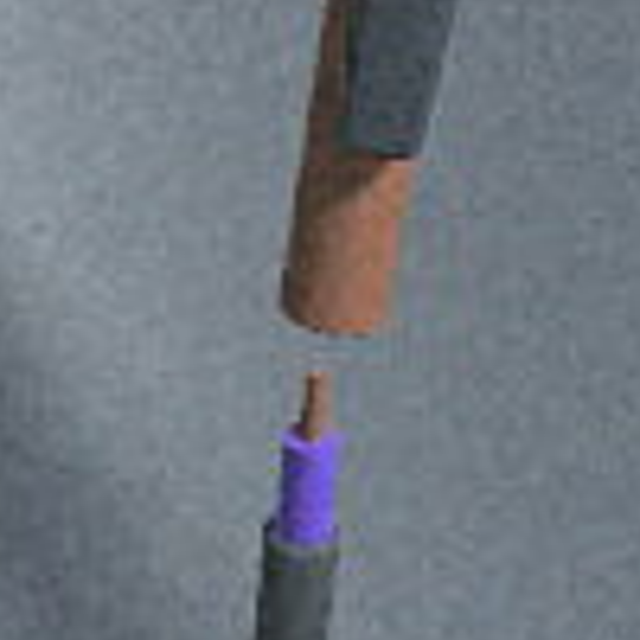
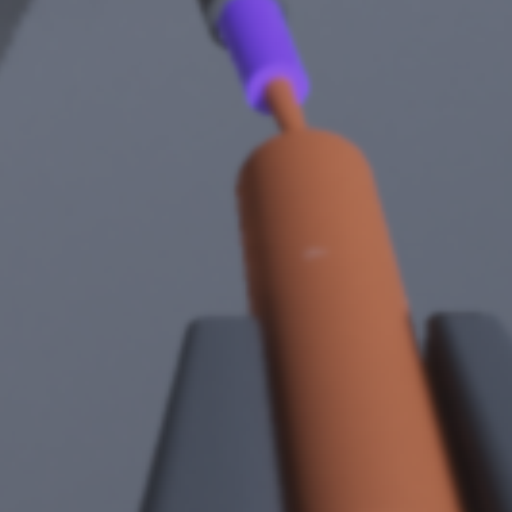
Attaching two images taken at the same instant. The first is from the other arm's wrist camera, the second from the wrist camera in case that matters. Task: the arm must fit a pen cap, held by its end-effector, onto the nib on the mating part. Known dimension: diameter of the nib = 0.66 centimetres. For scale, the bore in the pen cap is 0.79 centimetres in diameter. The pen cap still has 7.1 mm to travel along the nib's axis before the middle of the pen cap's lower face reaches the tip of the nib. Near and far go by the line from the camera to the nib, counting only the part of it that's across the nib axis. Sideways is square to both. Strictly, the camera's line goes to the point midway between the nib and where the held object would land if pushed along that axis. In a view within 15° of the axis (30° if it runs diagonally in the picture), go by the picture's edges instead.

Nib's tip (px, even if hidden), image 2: [299, 143]
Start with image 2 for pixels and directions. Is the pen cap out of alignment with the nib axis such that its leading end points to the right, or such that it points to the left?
Right
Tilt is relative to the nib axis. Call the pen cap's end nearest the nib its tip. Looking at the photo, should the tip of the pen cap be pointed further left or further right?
It should be pointed further left.
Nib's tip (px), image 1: [317, 373]
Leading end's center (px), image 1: [331, 312]
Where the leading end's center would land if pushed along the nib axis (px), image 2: [284, 137]
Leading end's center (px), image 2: [303, 187]
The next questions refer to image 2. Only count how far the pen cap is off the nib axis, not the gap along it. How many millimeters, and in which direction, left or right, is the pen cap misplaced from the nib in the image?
1.1 mm, left
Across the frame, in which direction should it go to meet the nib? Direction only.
right
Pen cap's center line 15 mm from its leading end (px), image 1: [352, 186]
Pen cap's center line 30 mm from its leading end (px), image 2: [355, 453]
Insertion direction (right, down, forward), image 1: [-0.07, 0.76, 0.64]
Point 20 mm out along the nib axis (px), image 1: [333, 217]
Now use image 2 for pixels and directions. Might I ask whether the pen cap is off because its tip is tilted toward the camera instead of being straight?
No
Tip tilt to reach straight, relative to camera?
6° toward the camera.
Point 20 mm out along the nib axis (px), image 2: [362, 297]
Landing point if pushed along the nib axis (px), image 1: [325, 366]
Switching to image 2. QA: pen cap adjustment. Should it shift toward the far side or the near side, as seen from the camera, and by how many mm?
Far side, 1.3 mm
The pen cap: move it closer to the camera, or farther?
Farther
